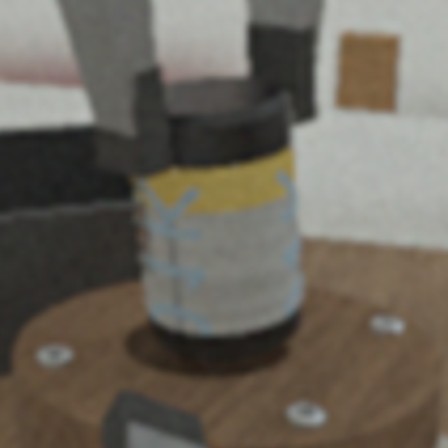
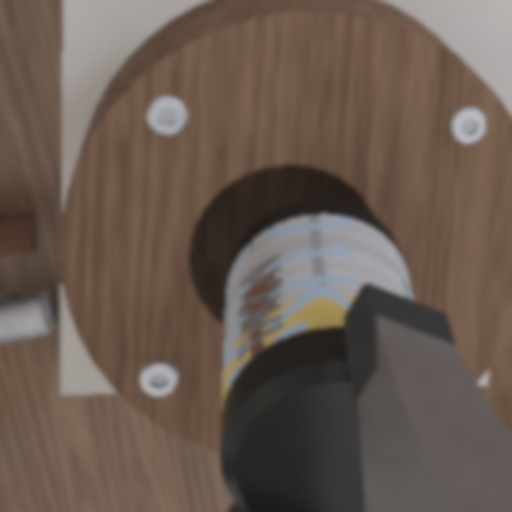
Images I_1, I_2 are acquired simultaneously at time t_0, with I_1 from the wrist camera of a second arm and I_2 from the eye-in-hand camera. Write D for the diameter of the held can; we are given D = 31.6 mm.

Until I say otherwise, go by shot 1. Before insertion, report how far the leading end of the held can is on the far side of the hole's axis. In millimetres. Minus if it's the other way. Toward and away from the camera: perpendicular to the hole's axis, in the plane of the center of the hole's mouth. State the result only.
-3.2
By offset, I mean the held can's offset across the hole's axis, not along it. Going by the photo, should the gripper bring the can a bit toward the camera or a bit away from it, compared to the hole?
A bit away from the camera, 3.2 mm.
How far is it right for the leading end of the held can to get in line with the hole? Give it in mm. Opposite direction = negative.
-4.0
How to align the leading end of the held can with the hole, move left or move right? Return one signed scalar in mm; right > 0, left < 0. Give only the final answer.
-4.0
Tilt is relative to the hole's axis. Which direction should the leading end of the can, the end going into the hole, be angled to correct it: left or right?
left
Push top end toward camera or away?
away
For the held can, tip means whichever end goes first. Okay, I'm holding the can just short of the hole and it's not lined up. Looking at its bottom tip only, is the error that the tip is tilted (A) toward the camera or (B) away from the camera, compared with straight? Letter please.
B
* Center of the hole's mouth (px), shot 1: (207, 343)
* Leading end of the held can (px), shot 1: (226, 329)
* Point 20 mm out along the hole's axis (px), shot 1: (209, 252)
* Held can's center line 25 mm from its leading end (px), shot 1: (218, 217)
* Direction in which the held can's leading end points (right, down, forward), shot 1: [0.07, 0.95, 0.31]
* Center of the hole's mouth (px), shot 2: (287, 255)
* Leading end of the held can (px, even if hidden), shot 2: (316, 272)
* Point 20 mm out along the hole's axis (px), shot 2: (297, 303)
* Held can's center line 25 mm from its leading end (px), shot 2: (324, 354)
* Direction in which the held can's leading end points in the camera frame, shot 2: [-0.14, -0.40, 0.91]
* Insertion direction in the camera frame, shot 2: [-0.20, -0.27, 0.94]
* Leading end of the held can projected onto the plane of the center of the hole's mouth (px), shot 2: (313, 262)
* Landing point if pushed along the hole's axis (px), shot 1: (226, 350)
